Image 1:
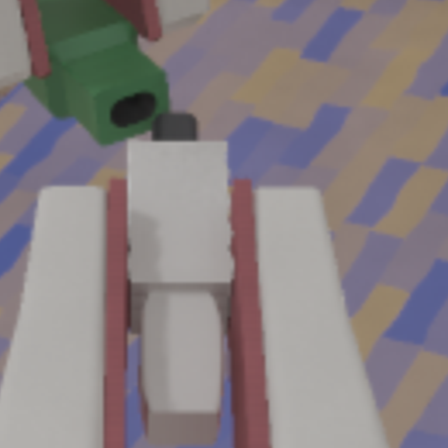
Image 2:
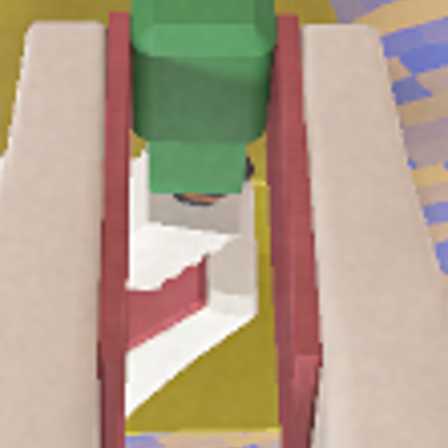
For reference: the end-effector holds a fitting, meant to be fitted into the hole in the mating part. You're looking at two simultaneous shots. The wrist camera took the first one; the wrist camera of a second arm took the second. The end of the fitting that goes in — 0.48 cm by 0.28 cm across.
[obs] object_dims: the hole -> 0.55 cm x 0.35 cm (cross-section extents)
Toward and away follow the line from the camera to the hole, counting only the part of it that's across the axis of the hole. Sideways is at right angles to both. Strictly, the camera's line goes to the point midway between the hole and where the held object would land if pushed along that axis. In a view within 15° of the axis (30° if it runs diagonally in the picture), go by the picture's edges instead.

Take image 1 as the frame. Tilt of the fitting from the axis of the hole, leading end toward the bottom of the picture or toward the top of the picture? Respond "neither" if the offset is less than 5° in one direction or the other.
Up
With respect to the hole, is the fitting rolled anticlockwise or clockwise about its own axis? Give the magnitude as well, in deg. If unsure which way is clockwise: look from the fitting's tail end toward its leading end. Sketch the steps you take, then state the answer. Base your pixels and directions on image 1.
Across its leading end, its midline runs from (152, 122) to (197, 122)
Matched to the hole, that would run from (152, 123) to (197, 120)
So it's rolled about 5° clockwise
So: Clockwise, 5°
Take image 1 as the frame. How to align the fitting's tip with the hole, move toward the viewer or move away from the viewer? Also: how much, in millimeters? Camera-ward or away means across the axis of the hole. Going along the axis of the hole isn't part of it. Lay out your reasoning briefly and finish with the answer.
Image 1: leading end at (175, 122), hole at (133, 109)
Image 2: leading end at (232, 164), hole at (195, 163)
Let g be the gap along the axis, d the offset away from image 1's camera, and s the offset downward in image 1
s ≈ -2.0 mm
In image 1 it looks 4.1 mm out along the axis: 0.59 g + 0.81 d + 0.01 s = 4.1
In image 2 it looks 0.0 mm out along the axis: 0.55 g - 0.71 d - 0.43 s = 0.0
Solving: g = 2.6 mm, d = 3.2 mm
So: Toward, 3.2 mm
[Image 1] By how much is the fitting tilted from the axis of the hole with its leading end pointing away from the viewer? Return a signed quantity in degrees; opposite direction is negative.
7
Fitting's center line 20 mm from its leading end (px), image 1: (178, 257)
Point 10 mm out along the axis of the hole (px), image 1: (176, 150)
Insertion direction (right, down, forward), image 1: [-0.41, -0.49, 0.77]
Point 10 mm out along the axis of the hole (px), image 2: (192, 221)
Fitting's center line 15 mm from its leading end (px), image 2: (157, 216)
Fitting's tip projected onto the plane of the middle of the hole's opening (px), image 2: (233, 149)
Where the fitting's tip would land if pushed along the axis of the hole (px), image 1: (164, 112)
